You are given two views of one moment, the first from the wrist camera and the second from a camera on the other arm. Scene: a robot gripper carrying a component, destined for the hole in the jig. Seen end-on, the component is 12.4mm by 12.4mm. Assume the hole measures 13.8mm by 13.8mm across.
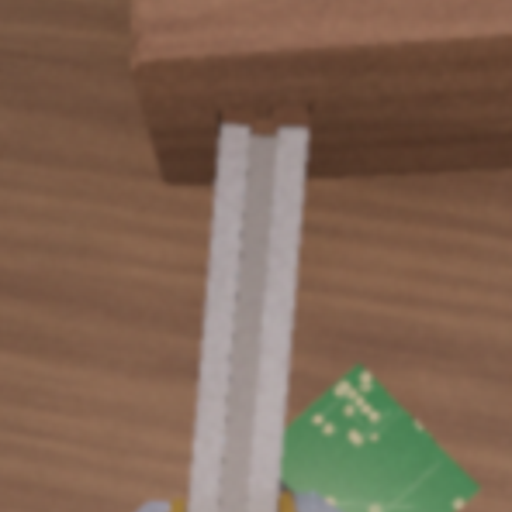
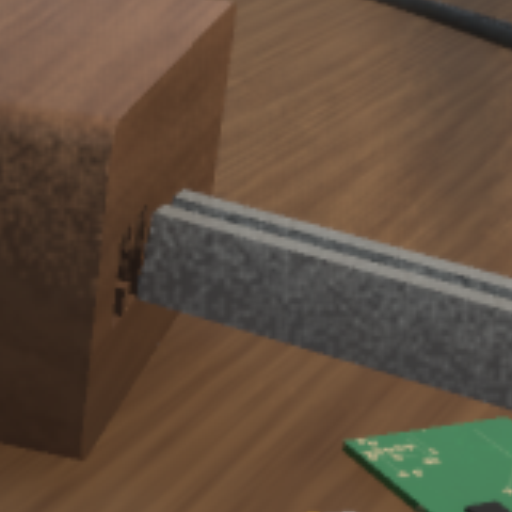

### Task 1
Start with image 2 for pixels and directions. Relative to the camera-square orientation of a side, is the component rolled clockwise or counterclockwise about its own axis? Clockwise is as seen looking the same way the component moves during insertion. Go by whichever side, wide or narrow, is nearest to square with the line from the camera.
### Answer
counterclockwise
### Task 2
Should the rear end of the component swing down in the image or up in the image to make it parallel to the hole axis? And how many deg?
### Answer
up, 6 degrees
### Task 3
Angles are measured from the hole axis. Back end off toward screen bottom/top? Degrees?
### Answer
Toward screen bottom, 6°
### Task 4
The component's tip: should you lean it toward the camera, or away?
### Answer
toward
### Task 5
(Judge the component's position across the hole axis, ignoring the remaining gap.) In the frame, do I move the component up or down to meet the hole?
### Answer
down
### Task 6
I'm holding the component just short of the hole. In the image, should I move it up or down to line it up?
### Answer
down
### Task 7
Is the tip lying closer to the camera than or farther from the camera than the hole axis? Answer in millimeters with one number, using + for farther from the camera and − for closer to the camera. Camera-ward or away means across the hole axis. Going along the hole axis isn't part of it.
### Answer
-1.5
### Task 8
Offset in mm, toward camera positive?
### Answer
1.5 mm
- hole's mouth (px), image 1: (264, 127)
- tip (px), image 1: (264, 139)
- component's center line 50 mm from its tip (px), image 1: (236, 470)
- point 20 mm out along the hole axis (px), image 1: (266, 253)
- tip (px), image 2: (158, 243)
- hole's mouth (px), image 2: (129, 266)
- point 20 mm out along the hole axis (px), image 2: (273, 292)
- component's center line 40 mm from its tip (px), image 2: (450, 326)
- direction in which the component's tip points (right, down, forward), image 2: [-0.89, -0.32, 0.34]
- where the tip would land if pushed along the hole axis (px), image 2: (132, 238)
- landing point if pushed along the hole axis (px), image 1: (263, 116)
